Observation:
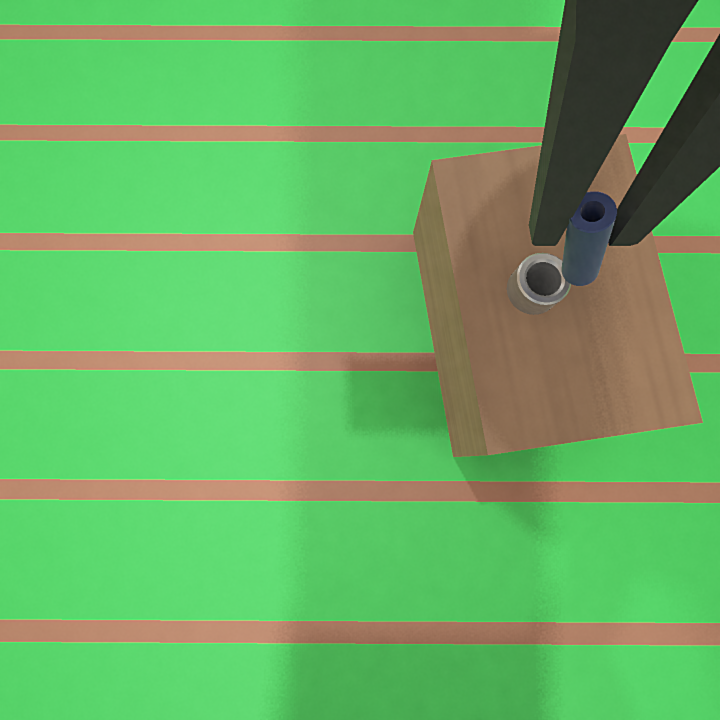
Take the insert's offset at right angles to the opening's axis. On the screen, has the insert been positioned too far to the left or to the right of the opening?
It has been positioned too far to the right.

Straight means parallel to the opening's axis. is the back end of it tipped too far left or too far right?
left

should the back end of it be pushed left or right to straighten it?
right

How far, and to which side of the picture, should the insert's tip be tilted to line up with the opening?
17° to the left
